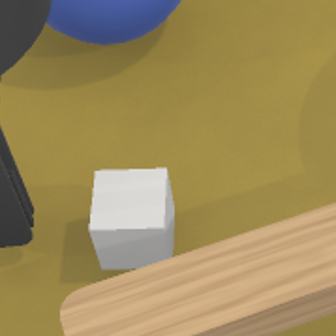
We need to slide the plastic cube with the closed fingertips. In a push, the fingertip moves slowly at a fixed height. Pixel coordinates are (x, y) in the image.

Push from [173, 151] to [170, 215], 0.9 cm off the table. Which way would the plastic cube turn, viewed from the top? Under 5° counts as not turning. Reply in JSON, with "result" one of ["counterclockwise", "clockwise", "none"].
{"result": "clockwise"}
